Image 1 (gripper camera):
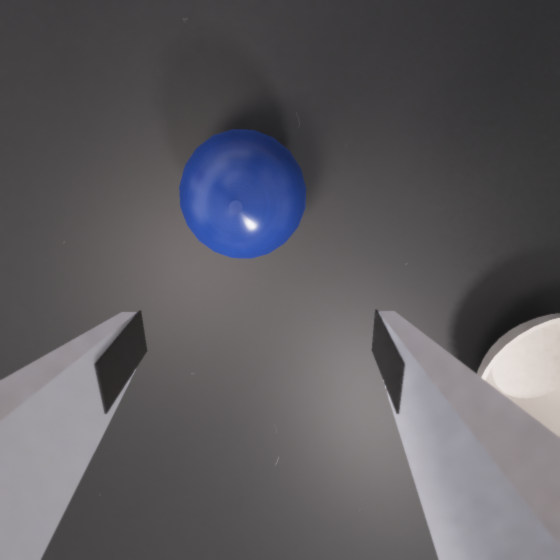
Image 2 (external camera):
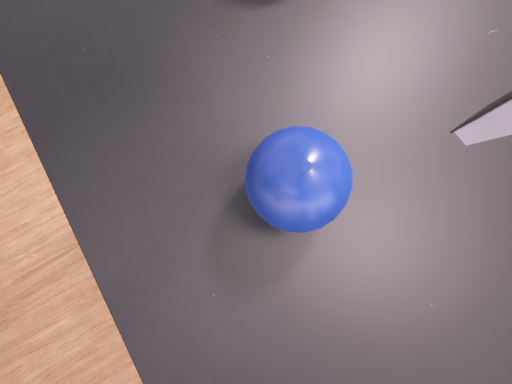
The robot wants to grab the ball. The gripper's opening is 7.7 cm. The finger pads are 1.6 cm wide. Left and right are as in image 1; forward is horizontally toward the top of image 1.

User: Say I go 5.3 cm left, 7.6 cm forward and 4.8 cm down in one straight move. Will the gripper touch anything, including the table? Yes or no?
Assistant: No
